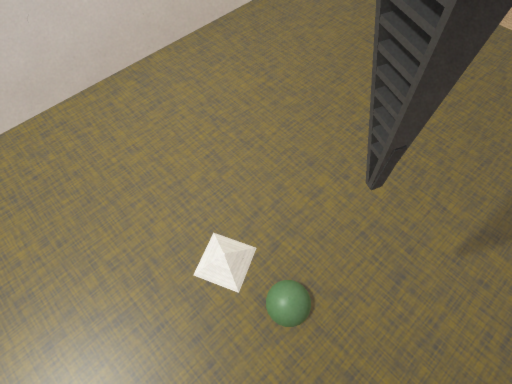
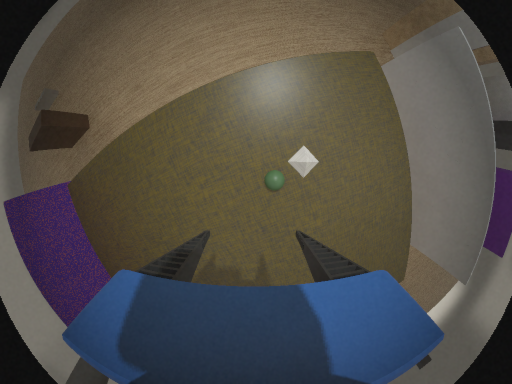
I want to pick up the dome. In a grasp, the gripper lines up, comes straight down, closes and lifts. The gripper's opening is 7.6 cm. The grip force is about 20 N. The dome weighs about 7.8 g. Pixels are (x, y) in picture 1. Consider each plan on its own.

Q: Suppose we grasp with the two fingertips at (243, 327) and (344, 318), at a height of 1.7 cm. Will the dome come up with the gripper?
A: No.

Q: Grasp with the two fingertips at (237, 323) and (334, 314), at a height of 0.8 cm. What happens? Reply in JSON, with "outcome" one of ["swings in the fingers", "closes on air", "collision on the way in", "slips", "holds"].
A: {"outcome": "slips"}

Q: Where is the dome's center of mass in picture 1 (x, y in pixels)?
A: (289, 301)
